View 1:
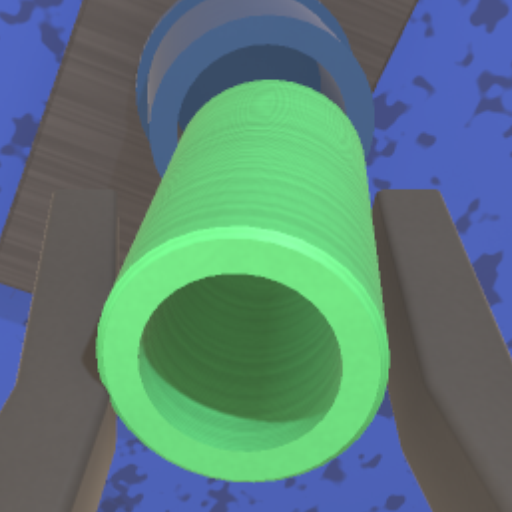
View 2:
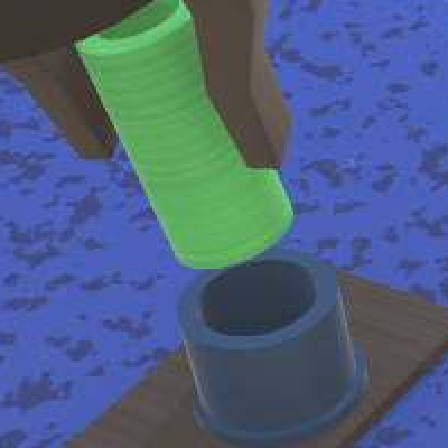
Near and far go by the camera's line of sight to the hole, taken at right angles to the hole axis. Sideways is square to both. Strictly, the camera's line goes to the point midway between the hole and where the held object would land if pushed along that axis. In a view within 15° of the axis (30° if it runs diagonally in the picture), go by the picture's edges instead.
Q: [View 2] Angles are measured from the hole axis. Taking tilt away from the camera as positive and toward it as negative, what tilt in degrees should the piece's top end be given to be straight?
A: -5.0°

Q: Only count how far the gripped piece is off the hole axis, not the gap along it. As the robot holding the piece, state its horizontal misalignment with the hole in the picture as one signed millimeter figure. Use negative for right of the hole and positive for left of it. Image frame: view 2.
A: +1.4 mm

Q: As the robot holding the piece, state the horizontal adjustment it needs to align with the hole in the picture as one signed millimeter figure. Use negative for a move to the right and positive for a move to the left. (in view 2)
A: -1.4 mm

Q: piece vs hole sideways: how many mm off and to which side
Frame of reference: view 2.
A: 1.4 mm, left

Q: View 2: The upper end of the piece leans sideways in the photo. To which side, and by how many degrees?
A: Left, 8.7°
